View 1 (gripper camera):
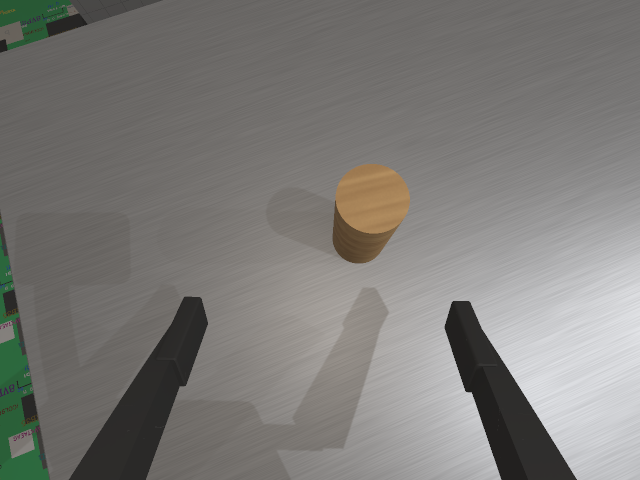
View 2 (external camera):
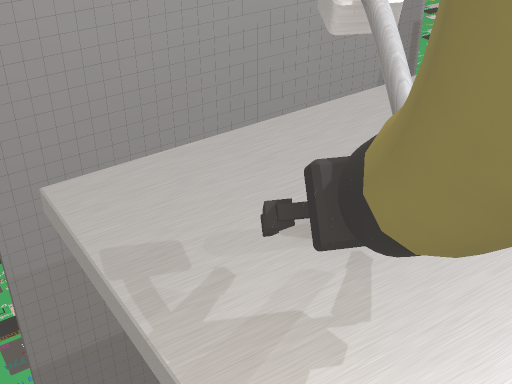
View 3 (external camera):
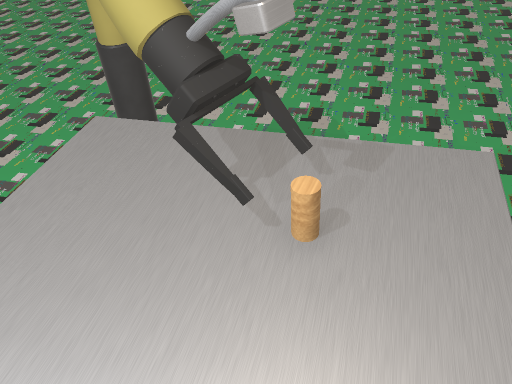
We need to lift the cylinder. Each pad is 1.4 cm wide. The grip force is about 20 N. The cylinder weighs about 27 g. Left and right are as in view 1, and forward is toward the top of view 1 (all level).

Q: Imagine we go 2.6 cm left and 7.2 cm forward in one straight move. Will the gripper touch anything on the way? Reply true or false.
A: true
